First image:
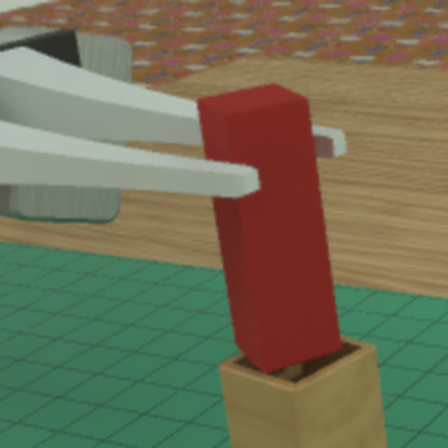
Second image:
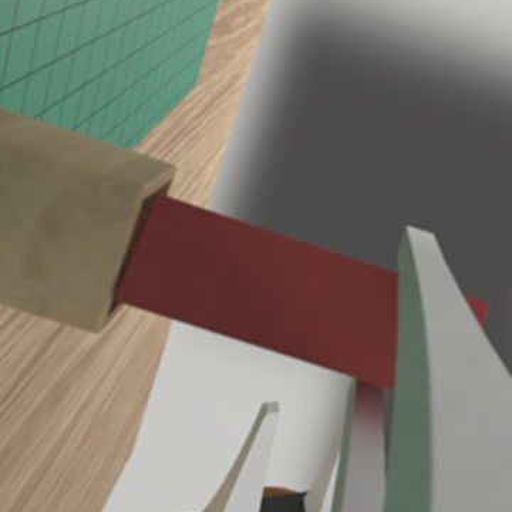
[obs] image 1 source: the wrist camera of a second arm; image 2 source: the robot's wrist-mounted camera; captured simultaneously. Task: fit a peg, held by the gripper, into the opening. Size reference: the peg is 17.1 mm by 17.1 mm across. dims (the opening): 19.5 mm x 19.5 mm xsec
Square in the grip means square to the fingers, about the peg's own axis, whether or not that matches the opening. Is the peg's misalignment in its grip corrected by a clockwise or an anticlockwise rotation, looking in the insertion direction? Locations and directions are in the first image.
Anticlockwise
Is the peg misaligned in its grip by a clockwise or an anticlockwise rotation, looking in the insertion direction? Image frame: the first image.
Clockwise
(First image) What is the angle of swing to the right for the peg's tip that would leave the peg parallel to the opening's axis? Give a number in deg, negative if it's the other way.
-0.5
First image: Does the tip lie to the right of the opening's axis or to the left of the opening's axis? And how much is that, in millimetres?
left, 1.7 mm
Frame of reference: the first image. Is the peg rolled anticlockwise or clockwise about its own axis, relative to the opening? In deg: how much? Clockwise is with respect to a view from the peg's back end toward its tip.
clockwise, 20.7°
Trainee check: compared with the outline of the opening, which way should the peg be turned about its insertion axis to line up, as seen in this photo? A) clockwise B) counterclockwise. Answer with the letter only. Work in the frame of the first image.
B
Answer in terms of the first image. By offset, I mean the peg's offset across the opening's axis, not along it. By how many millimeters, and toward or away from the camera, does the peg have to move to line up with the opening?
1.8 mm toward the camera.
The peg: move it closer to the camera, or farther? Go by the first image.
Closer
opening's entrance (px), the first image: (297, 354)
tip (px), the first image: (288, 349)
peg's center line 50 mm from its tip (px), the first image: (254, 120)
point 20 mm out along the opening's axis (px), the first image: (285, 265)
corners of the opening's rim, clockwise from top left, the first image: (231, 362), (300, 328), (363, 347), (294, 383)
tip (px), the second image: (141, 250)
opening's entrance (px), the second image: (141, 244)
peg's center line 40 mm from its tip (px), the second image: (377, 327)
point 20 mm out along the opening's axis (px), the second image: (259, 281)
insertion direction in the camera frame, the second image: [-0.94, -0.32, -0.09]
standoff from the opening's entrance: 0.8 mm
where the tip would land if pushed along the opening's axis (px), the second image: (136, 249)
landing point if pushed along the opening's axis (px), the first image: (289, 352)
